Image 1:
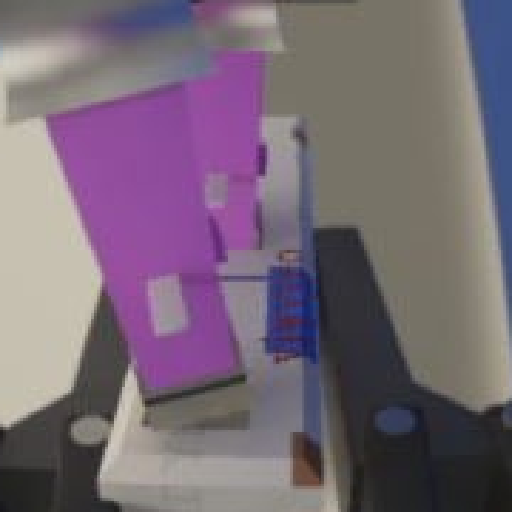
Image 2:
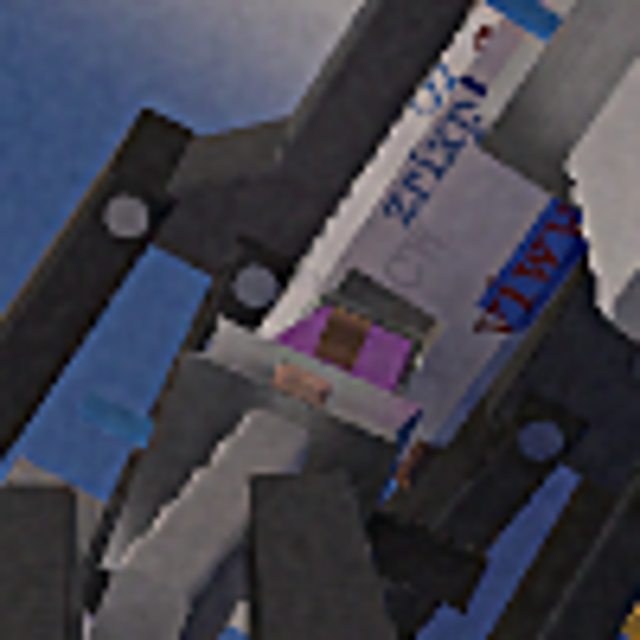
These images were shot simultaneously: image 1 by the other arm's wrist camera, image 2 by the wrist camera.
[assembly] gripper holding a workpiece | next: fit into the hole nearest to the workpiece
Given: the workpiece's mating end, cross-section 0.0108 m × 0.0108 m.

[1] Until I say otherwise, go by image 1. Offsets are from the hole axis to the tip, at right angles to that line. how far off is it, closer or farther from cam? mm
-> closer, 1.7 mm

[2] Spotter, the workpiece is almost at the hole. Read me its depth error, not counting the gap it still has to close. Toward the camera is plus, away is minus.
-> +1.7 mm

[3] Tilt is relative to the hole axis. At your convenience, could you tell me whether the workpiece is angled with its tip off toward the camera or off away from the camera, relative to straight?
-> Toward

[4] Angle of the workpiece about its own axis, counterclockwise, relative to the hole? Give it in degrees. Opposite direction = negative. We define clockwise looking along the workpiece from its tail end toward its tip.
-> +12
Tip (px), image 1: [198, 393]
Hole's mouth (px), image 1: [199, 397]
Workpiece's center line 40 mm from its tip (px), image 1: [100, 34]
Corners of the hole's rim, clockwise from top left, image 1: [155, 367], [253, 368], [249, 429], [140, 426]
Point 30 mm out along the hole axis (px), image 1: [187, 141]
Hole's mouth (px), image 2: [368, 339]
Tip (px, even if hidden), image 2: [359, 359]
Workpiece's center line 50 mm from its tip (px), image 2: [237, 520]
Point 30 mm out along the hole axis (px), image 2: [357, 461]
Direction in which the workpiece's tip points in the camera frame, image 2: [0.30, -0.20, 0.93]
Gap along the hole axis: 1.7 mm
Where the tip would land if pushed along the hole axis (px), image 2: [359, 353]
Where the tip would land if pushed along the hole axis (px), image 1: [198, 406]

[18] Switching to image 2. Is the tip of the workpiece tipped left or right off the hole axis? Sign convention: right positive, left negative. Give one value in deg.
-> +9

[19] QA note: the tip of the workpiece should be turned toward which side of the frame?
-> Left
